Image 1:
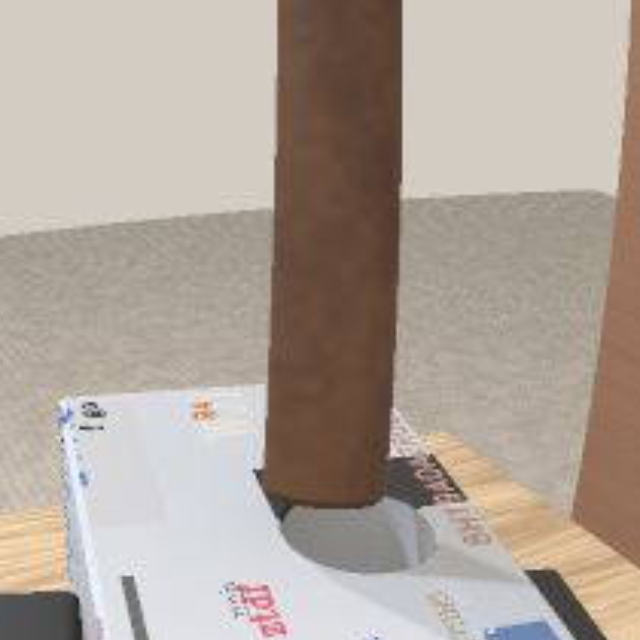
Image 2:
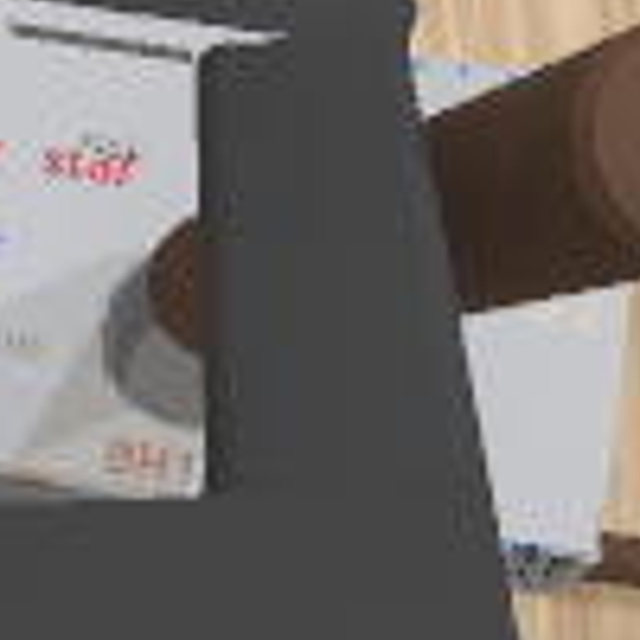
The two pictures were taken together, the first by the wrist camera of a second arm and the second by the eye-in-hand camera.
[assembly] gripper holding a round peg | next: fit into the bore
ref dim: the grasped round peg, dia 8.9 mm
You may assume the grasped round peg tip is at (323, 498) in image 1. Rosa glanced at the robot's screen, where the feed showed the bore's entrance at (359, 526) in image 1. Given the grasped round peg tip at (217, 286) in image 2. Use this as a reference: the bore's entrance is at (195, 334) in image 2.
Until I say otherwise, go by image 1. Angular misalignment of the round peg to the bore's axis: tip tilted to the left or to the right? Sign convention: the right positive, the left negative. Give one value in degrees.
2
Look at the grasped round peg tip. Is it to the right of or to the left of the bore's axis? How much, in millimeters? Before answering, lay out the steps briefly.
Tip at (323, 498), bore at (359, 526)
Gap along the axis ≈ 2.1 mm
Pushed straight in, it lands at (321, 523)
Its miss has a component of 38.6 px to the left
Scale that way ≈ 13.72 px/mm
Offset = 38.6 / 13.72 = 2.8 mm
Final answer: 2.8 mm left
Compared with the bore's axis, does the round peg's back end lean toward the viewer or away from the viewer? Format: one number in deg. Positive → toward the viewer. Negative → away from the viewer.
-20
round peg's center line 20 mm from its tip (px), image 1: (337, 215)
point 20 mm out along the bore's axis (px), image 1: (387, 260)
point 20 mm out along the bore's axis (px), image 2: (182, 252)
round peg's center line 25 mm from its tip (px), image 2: (366, 242)
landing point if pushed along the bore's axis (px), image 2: (218, 294)
